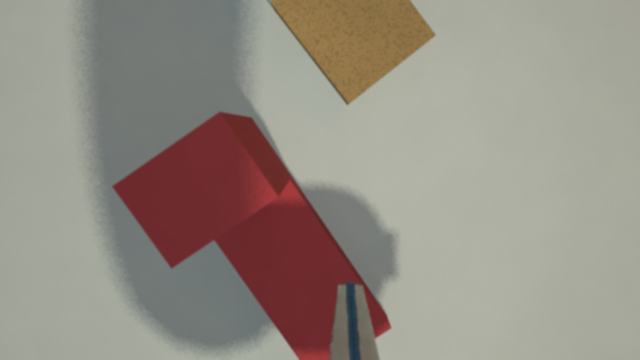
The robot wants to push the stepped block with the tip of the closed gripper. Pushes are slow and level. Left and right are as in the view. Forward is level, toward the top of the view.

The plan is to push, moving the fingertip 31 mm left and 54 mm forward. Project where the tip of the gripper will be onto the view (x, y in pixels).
(246, 119)

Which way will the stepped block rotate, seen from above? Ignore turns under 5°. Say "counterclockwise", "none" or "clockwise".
counterclockwise

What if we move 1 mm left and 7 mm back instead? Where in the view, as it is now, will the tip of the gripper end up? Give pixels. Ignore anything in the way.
(344, 317)

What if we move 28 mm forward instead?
(349, 206)
